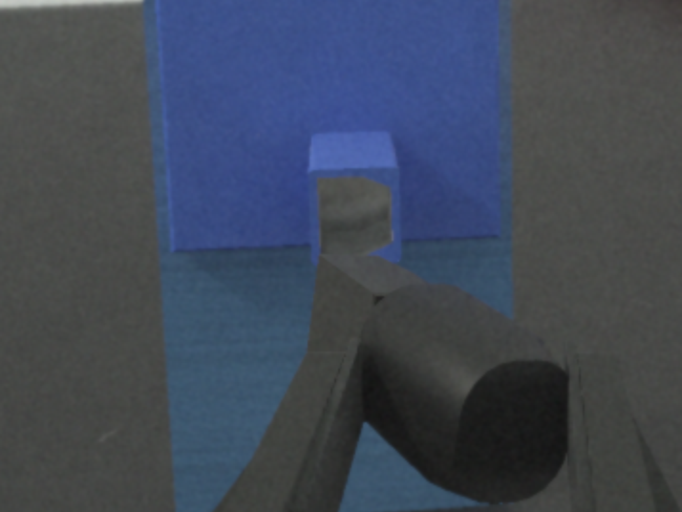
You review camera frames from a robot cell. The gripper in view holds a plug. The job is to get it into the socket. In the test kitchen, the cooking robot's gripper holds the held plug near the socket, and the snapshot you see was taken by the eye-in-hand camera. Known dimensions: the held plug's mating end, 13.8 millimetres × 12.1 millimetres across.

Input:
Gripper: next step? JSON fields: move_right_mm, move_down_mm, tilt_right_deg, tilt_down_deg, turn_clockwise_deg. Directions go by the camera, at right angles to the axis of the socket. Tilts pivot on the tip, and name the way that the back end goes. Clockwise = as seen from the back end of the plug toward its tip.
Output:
{"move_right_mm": 0.4, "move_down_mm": 8.5, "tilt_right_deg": -22, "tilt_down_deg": 1, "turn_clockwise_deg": -10}
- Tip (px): [359, 312]
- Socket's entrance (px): [355, 216]
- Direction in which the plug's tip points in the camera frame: [-0.49, -0.16, 0.86]
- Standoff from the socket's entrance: 70.0 mm
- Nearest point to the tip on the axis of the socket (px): [364, 381]
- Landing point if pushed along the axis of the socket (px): [351, 168]
